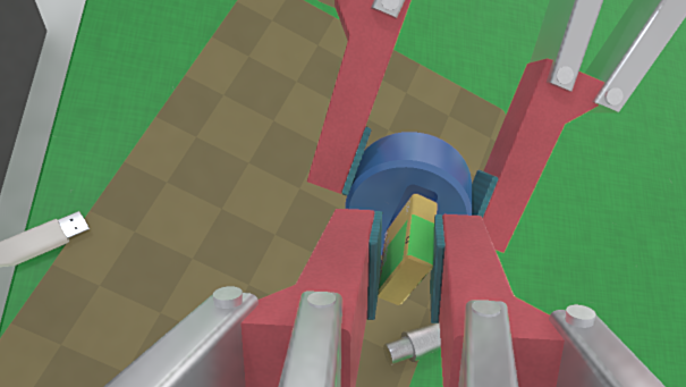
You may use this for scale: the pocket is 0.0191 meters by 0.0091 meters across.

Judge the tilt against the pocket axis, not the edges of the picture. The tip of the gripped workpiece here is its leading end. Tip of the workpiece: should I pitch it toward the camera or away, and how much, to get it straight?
Away, 5°
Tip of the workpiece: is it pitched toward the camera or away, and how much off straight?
Toward, 5°
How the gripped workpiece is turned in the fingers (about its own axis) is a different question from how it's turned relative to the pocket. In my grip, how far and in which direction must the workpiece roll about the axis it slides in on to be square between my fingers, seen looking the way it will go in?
26° counterclockwise
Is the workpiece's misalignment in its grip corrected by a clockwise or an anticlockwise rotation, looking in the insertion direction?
Anticlockwise
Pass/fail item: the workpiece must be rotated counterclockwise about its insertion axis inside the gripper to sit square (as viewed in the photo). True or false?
True
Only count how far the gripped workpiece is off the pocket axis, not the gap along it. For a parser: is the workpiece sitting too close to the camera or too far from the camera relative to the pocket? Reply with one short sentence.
It is too close to the camera.
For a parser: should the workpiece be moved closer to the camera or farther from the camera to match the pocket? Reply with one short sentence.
It should be moved farther from the camera.
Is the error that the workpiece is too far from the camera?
No
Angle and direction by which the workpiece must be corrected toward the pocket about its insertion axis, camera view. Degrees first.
7° counterclockwise
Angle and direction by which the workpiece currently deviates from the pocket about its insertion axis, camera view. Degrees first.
7° clockwise
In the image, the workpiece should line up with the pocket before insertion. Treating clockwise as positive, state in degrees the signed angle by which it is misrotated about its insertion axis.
+7°
